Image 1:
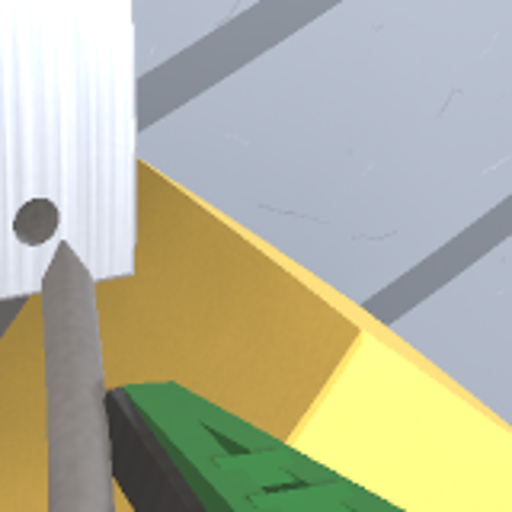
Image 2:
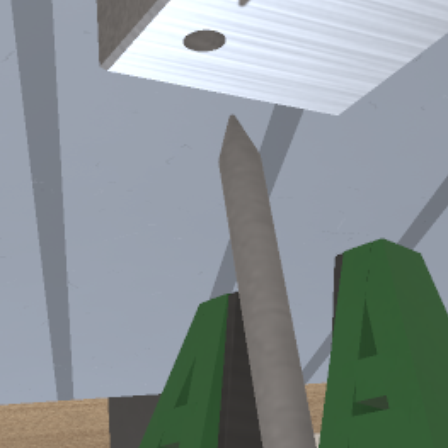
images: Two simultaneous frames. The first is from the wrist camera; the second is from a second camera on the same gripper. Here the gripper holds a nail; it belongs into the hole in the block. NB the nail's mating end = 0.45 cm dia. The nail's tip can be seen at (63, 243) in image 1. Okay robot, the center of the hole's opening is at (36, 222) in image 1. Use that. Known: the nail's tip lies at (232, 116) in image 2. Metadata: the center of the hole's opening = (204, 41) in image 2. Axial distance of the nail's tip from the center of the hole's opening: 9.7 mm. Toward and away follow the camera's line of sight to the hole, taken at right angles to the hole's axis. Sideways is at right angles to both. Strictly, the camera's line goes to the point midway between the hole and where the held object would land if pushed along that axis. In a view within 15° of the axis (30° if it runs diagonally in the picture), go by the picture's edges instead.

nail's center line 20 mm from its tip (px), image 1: (74, 383)
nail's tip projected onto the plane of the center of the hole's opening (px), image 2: (225, 39)
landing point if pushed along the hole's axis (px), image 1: (23, 204)
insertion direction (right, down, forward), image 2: [-0.11, -0.93, 0.34]

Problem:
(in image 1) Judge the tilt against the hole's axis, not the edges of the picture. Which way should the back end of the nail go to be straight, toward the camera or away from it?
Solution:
Away from the camera, by 7.3°.

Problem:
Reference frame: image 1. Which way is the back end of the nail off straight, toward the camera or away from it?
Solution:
Toward the camera, by 7.3°.
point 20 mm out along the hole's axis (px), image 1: (123, 309)

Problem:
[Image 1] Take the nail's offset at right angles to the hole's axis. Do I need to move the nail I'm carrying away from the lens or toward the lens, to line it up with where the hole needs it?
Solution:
I need to move it away from the lens.

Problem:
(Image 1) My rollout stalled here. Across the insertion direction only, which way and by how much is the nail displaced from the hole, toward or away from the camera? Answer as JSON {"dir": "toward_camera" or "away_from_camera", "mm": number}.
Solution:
{"dir": "toward_camera", "mm": 2}

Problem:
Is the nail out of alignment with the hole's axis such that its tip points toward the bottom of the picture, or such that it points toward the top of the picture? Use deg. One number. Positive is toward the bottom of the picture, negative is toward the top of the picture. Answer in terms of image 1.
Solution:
-19.6

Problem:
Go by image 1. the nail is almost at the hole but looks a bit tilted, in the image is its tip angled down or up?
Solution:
its tip is angled up.
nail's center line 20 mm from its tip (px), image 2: (256, 256)
